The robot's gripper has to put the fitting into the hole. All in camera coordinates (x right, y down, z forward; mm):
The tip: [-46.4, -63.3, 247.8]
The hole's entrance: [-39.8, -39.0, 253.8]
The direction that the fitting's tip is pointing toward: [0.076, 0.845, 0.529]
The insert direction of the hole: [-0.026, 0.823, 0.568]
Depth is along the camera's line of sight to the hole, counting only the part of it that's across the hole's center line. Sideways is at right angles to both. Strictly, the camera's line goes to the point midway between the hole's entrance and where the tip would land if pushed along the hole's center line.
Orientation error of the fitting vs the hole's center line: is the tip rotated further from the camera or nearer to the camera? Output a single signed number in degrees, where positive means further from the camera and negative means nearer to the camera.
-4

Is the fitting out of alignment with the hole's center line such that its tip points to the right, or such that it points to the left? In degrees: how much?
5° right

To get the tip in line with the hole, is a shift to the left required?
No

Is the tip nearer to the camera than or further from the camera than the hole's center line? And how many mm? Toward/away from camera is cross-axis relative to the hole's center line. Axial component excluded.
9.9 mm further
